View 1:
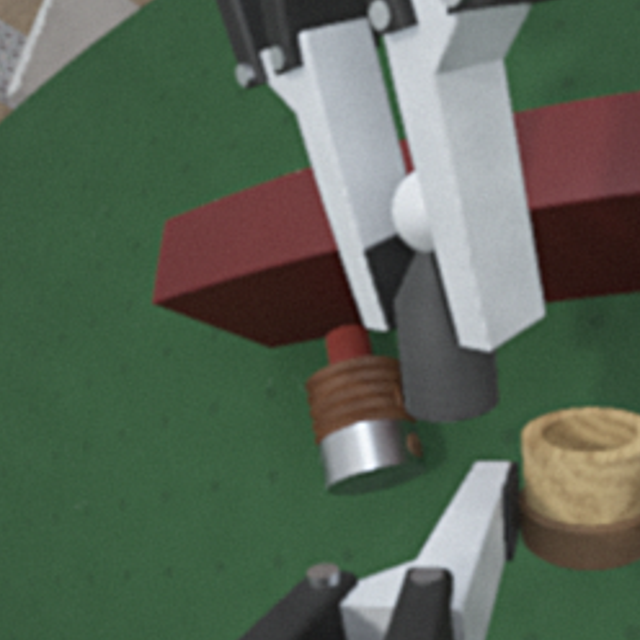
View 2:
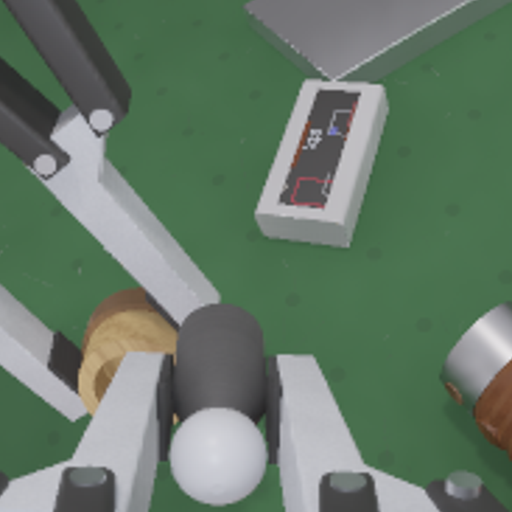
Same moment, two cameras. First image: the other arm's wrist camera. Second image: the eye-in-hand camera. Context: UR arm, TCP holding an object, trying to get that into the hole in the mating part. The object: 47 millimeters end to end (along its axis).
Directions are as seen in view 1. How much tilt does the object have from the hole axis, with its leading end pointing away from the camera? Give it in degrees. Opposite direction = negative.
0
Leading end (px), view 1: (452, 405)
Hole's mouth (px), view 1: (590, 432)
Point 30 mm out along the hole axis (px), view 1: (588, 285)
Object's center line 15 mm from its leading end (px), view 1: (446, 332)
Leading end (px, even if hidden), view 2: (220, 340)
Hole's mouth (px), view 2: (134, 389)
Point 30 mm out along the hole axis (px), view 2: (119, 472)
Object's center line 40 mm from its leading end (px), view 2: (218, 461)
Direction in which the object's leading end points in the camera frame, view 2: [0.02, -0.57, 0.82]
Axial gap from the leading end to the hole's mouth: 7 mm
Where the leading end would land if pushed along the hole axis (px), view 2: (220, 323)
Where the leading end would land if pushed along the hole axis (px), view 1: (456, 438)
